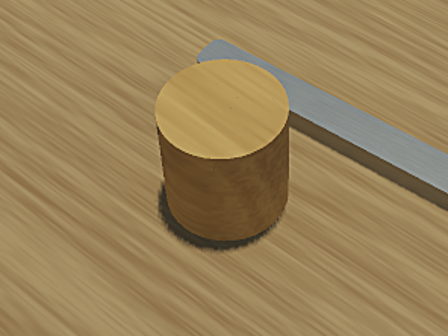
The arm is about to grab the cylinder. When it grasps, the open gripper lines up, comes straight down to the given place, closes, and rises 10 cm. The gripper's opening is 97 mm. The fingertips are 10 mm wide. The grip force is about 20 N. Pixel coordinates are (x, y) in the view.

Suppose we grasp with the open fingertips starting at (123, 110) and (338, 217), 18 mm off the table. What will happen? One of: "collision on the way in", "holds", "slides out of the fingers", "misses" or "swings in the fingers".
holds
